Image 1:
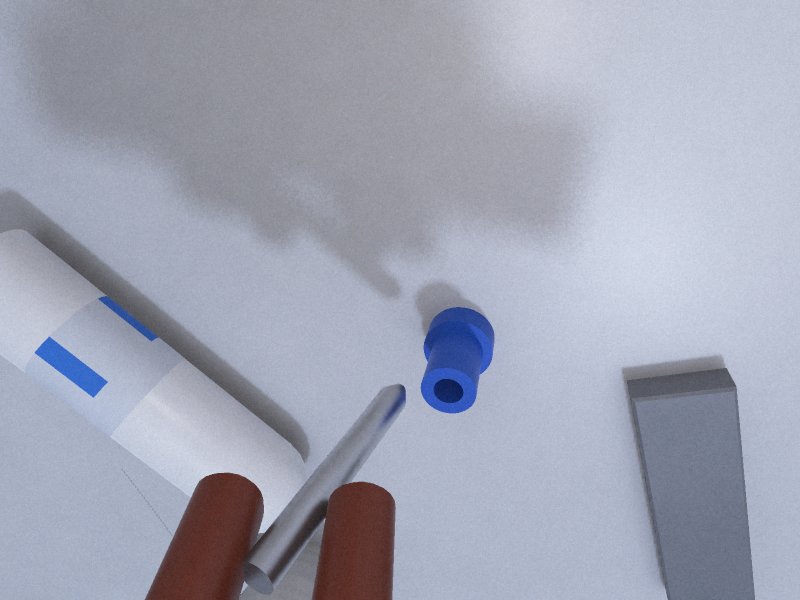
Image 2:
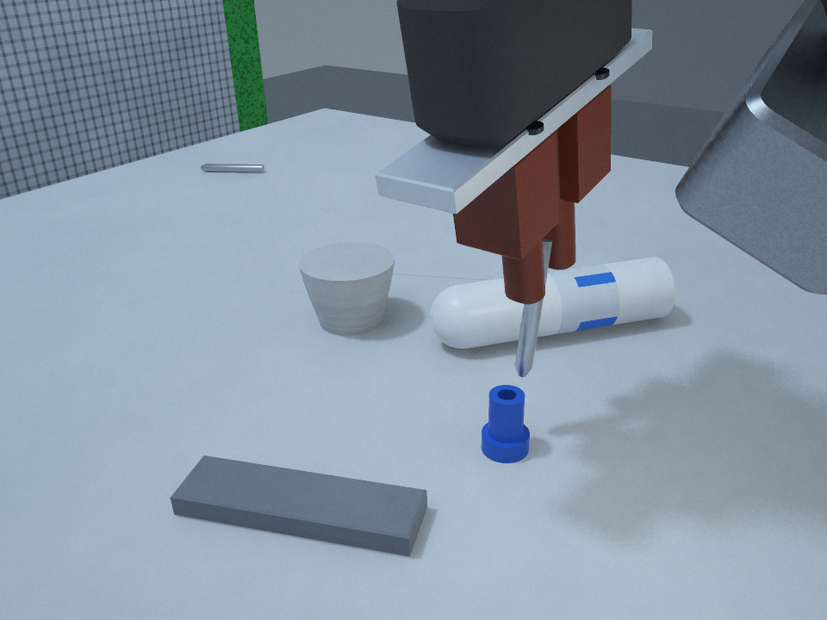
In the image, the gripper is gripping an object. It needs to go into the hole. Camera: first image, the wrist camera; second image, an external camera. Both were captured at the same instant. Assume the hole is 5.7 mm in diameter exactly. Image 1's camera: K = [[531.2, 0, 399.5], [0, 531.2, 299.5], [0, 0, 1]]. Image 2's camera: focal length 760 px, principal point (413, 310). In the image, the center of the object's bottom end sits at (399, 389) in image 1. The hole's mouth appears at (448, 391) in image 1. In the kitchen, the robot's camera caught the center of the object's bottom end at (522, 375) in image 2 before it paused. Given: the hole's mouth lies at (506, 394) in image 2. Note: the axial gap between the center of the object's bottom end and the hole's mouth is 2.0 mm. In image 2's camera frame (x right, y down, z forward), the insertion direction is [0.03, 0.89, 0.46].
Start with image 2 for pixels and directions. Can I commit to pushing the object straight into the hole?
Not yet. Swing the object's tail end 6° left and 11° towards the camera, pivoting on its tip. Shift the object 4 mm left and 8 mm towards the camera. Then push it straight in.

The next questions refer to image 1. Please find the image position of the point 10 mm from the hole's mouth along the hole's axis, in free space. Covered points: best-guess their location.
(440, 426)

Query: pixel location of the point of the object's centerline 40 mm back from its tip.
(267, 562)

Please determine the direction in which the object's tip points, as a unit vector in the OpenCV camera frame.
[0.42, -0.42, 0.80]

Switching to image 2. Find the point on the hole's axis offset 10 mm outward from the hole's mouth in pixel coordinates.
(507, 365)

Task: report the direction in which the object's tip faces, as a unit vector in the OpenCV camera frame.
[-0.10, 0.95, 0.30]

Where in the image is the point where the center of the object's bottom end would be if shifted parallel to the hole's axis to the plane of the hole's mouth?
(521, 381)

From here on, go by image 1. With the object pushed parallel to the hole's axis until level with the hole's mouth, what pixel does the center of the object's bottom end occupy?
(402, 382)

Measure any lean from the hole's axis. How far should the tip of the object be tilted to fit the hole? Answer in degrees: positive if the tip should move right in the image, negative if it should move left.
-12°

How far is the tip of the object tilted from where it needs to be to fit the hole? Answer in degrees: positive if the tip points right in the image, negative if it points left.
+12°
